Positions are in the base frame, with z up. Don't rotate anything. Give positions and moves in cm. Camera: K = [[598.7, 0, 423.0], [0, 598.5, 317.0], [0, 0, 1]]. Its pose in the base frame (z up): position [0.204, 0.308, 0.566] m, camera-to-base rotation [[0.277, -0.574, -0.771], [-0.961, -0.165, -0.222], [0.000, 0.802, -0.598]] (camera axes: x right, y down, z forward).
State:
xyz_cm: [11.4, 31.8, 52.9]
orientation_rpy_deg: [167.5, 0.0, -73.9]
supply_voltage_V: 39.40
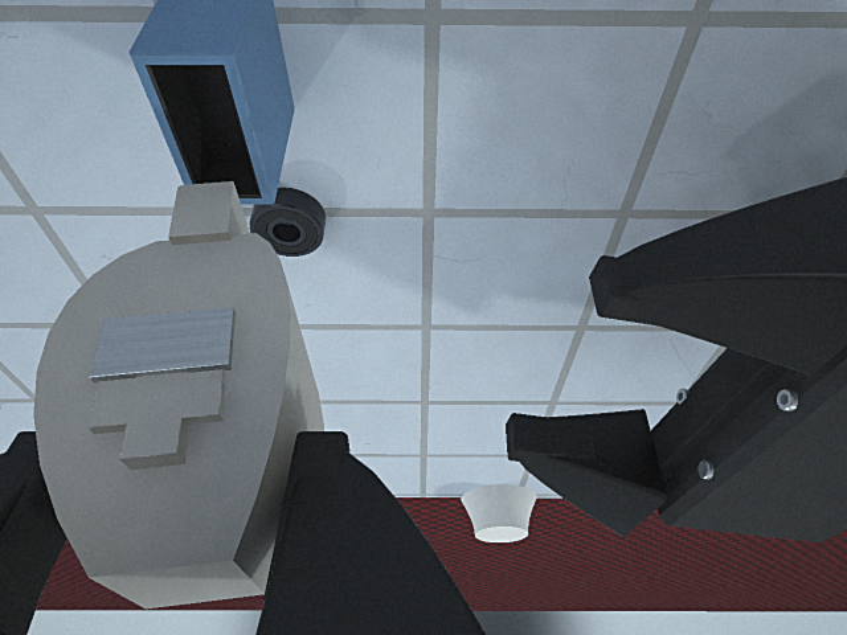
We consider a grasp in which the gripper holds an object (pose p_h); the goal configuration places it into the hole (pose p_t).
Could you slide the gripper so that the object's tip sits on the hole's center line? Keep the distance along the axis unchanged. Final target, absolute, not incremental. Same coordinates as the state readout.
[12.8, 32.3, 52.9]

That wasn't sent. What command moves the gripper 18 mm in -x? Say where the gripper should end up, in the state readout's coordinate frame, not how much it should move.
[9.6, 31.8, 52.9]
